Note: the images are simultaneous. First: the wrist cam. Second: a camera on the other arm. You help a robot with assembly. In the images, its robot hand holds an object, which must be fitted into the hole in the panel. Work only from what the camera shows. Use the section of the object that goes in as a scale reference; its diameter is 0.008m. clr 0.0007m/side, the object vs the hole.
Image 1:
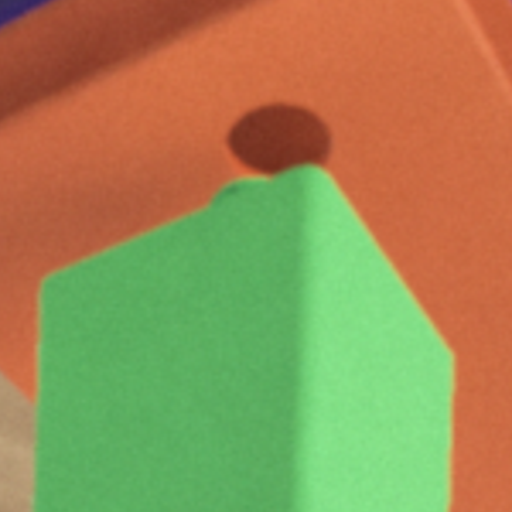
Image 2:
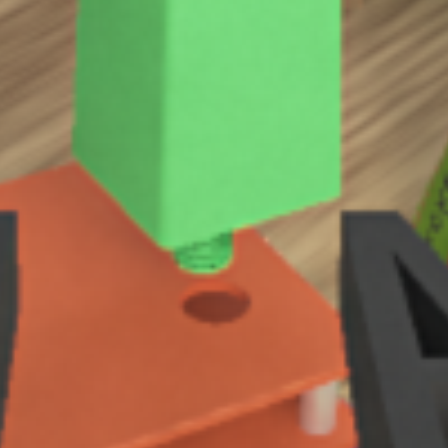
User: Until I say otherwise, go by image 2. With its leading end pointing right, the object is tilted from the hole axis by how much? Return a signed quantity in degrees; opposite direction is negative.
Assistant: 1

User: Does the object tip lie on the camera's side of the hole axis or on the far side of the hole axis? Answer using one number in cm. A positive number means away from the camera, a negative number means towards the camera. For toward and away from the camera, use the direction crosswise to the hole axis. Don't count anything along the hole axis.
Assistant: 0.2

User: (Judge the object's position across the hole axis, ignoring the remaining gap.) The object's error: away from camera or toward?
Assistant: Away from the camera.
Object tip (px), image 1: [253, 209]
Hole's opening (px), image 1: [278, 146]
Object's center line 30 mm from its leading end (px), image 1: [244, 486]
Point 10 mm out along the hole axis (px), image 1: [277, 229]
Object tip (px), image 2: [202, 257]
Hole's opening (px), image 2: [215, 301]
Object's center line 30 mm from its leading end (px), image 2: [206, 55]
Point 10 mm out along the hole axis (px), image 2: [217, 239]
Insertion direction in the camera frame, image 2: [-0.02, 0.80, 0.60]
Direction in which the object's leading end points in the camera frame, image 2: [-0.01, 0.80, 0.59]
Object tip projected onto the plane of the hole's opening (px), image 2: [201, 292]
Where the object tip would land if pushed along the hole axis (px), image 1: [254, 163]

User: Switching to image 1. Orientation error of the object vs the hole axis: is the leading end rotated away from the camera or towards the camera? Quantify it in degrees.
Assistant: Towards, 1°
